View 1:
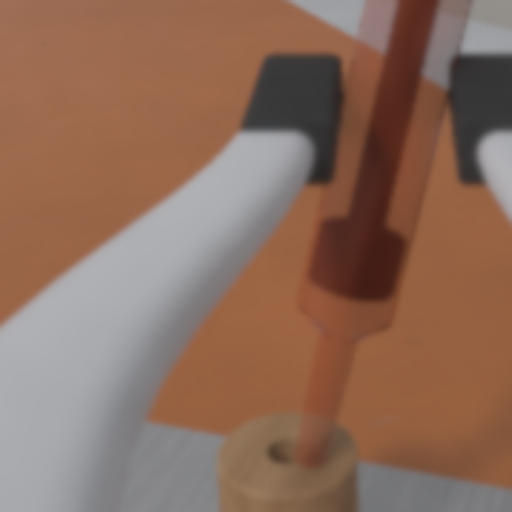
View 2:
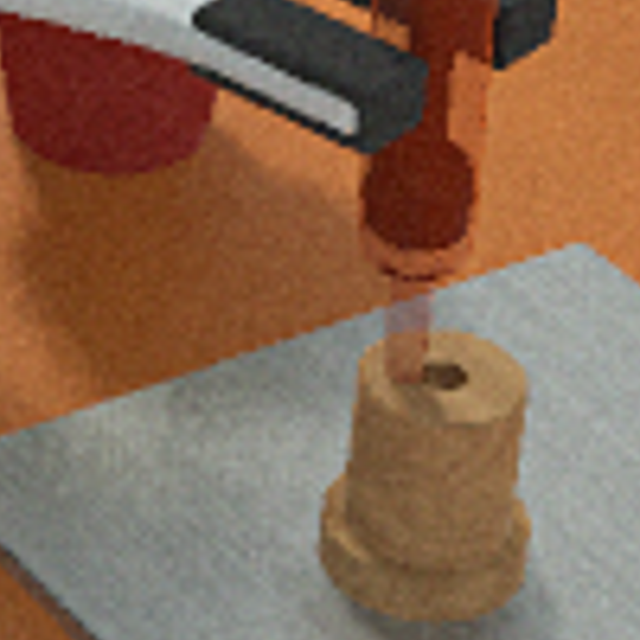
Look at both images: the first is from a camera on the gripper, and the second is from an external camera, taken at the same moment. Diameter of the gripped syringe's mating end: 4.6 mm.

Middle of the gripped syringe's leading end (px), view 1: (309, 460)
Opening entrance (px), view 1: (287, 451)
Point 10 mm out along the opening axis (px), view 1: (284, 378)
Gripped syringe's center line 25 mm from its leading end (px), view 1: (355, 264)
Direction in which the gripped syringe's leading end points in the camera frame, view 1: [-0.23, 0.95, 0.22]
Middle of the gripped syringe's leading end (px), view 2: (405, 370)
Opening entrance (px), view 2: (443, 374)
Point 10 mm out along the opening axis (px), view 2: (453, 291)
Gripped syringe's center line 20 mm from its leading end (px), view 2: (416, 234)
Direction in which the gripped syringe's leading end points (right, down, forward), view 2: [0.05, 0.72, 0.69]
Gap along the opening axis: 1 mm
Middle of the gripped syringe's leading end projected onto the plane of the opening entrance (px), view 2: (405, 375)
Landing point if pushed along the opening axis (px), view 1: (309, 464)
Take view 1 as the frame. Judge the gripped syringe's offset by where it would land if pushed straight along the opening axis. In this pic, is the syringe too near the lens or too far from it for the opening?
Too near
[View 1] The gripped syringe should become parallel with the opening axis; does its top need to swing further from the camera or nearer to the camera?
Nearer
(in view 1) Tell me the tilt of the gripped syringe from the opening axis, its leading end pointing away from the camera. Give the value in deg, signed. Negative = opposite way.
-5
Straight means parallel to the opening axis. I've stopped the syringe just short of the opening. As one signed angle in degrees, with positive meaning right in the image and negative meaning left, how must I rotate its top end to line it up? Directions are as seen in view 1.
-14°
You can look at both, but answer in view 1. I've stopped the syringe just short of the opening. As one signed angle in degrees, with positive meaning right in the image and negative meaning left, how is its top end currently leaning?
14°
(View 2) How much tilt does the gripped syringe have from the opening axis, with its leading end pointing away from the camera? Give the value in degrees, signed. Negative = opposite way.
14
